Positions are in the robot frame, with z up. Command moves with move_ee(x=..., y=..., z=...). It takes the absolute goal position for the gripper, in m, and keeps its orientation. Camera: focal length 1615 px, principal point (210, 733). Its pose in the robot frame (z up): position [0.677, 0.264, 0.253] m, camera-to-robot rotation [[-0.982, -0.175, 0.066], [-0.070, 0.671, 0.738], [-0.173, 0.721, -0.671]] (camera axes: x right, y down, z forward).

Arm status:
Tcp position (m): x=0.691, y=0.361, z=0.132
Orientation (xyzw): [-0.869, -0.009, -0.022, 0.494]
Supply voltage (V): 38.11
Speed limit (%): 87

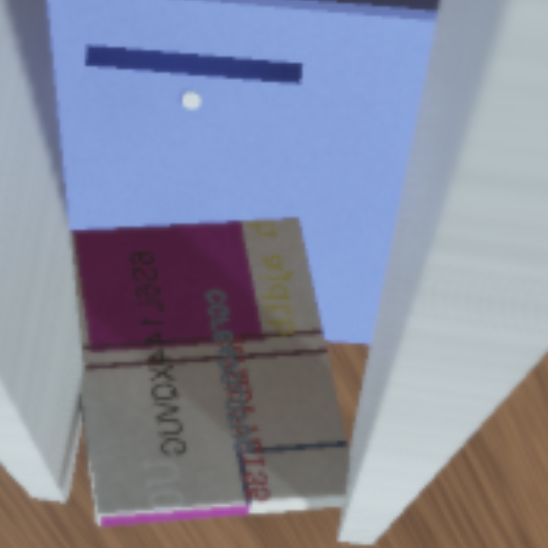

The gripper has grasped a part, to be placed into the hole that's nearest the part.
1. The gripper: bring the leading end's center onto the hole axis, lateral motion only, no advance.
move_ee(x=0.691, y=0.360, z=0.132)
